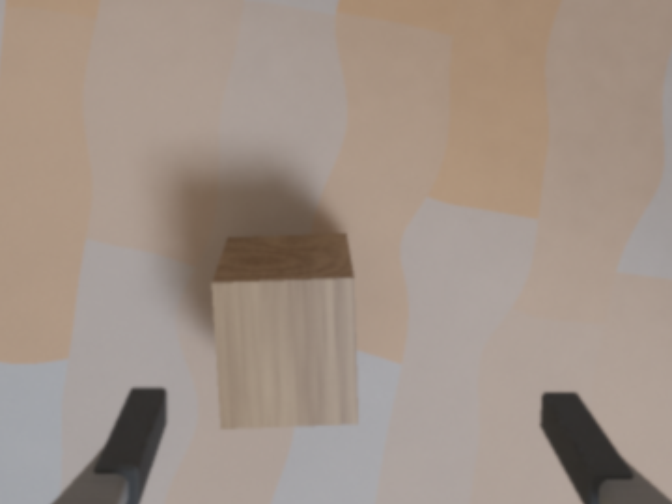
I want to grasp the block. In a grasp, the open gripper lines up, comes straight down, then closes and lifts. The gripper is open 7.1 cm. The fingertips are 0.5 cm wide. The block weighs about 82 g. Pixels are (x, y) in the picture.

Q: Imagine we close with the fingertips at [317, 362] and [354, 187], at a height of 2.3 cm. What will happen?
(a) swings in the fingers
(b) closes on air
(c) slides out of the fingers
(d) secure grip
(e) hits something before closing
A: e
